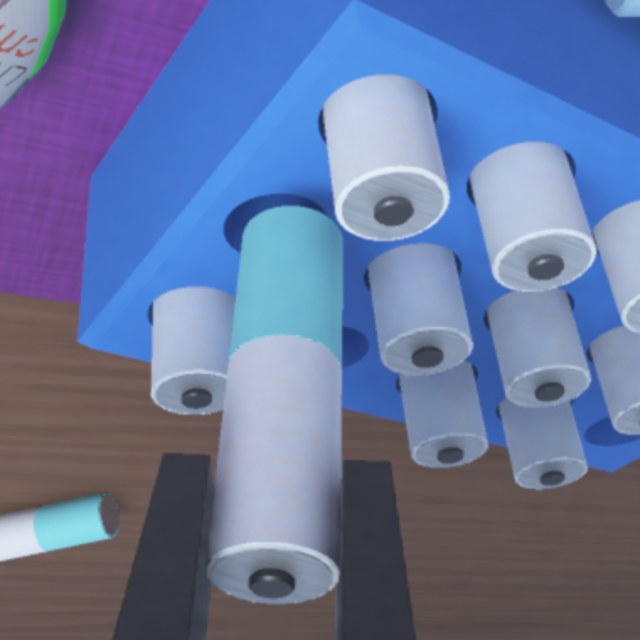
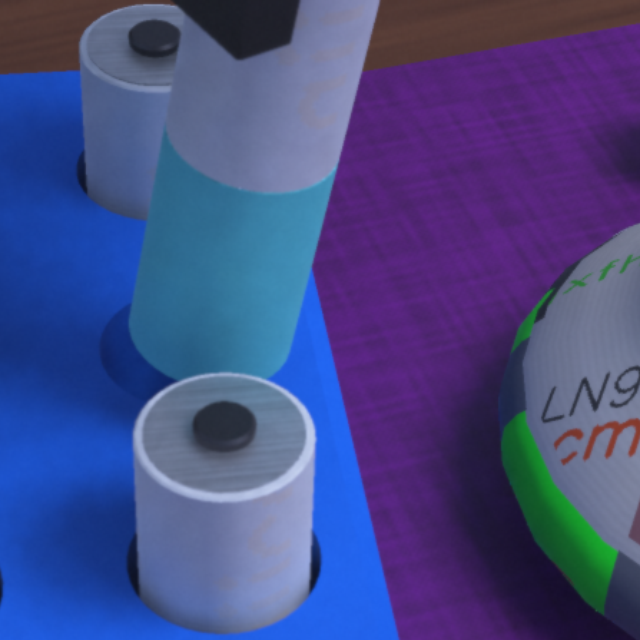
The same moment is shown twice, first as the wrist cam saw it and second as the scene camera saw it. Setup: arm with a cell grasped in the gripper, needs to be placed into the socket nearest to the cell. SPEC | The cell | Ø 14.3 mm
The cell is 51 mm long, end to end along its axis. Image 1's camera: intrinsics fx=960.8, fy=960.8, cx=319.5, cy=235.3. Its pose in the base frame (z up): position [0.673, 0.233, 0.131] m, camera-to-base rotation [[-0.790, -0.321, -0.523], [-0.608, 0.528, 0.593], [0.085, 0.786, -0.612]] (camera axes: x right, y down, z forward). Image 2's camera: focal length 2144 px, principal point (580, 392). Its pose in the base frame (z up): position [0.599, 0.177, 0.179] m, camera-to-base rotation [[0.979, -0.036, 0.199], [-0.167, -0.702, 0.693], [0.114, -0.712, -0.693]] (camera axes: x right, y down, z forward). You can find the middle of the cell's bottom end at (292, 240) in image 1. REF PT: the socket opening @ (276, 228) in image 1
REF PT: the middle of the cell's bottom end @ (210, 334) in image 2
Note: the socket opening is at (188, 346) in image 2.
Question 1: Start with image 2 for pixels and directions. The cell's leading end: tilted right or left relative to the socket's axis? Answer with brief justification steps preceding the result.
Leading end at (210, 334)
20 mm back along its center line: (247, 162)
If it were straight, that would be at (208, 156)
The difference has a component of 38.9 px right
At about 12.33 px/mm, that's 38.9 / 12.33 = 3.2 mm
Its back end leans asin(3.2 / 20) = 9° that way, so its leading end points left
=> Left

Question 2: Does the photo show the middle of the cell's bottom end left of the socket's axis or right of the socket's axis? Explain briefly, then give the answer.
Leading end at (210, 334), socket at (188, 346)
Gap along the axis ≈ 6.8 mm
Pushed straight in, it lands at (210, 389)
Its miss has a component of 21.1 px right
Scale that way ≈ 11.09 px/mm
Offset = 21.1 / 11.09 = 1.9 mm
=> Right

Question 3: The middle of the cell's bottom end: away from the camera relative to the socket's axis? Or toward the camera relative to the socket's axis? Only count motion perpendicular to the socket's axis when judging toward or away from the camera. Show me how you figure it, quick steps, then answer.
Image 2: leading end at (210, 334), socket at (188, 346)
Image 1: leading end at (292, 240), socket at (276, 228)
Let g be the gap along the axis, d the offset away from image 2's camera, and s the offset to the right in image 2
s ≈ 1.9 mm
In image 2 it looks 1.1 mm out along the axis: 0.73 g + 0.69 d = 1.1
In image 1 it looks 2.2 mm across the axis (right is positive): -0.64 d - 0.76 s = 2.2
Solving: g = 6.9 mm, d = -5.7 mm
=> Toward
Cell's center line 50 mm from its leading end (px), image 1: (272, 577)
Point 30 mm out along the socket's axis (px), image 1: (289, 405)
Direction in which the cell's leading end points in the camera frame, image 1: [0.02, -0.71, 0.70]
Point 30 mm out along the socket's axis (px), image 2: (184, 83)
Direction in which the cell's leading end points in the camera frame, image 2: [-0.27, 0.69, 0.67]
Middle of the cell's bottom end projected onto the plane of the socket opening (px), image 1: (289, 203)

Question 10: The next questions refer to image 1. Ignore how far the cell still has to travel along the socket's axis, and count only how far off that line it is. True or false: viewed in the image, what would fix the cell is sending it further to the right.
False

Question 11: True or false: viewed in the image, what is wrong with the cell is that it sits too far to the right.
True
